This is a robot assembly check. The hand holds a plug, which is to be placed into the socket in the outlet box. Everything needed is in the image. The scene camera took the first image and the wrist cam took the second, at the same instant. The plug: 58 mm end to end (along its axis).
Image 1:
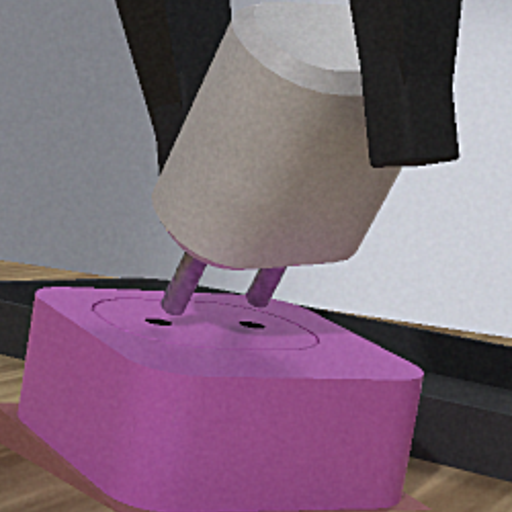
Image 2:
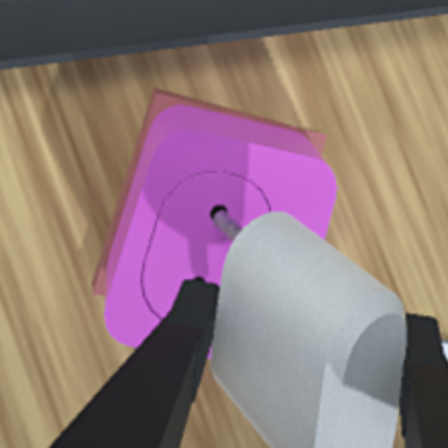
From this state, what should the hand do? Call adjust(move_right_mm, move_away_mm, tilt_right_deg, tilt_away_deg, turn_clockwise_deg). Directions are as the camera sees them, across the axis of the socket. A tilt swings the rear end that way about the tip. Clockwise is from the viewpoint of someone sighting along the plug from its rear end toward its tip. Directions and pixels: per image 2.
adjust(-1.0, 0.1, -23, -13, 11)
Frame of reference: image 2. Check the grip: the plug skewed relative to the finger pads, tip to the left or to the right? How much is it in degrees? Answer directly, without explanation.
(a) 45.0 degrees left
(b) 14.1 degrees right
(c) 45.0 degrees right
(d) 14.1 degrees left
a
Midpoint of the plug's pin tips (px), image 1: (214, 305)
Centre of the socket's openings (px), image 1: (206, 323)
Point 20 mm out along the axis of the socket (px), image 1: (224, 213)
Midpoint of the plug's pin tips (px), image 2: (213, 254)
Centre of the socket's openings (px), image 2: (208, 249)
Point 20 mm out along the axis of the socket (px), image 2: (217, 291)
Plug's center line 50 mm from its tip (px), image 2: (343, 379)
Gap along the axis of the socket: 3.6 mm
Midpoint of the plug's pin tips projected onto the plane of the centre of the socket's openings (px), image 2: (211, 247)
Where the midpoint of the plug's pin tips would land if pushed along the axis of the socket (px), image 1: (211, 324)
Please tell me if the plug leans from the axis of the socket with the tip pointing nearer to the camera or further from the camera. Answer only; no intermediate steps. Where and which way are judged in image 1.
Further
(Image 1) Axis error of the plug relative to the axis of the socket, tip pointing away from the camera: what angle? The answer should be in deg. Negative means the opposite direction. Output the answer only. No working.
23.0
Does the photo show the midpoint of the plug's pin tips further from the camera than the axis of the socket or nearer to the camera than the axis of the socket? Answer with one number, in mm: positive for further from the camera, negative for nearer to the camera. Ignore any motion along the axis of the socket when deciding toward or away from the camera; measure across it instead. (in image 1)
-0.4
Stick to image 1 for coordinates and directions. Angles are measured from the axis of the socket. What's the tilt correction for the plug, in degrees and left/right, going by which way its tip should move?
14.3° right
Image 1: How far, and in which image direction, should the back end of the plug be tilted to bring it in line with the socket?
14.3° to the left
